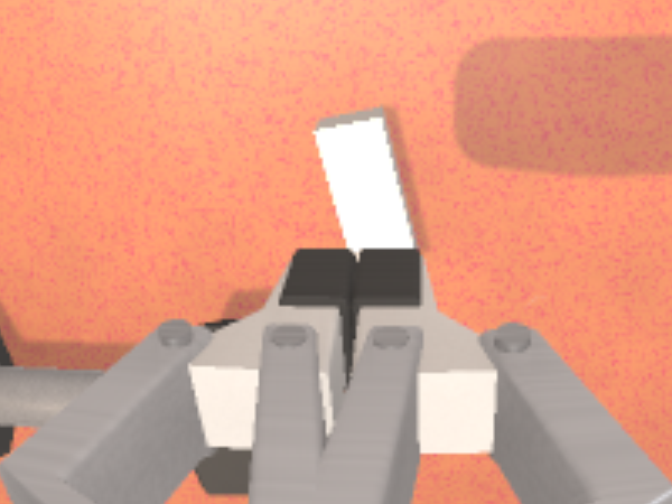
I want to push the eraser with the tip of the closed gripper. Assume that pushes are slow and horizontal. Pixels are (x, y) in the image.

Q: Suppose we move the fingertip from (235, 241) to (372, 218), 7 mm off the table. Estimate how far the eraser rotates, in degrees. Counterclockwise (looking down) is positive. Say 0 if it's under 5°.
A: 35
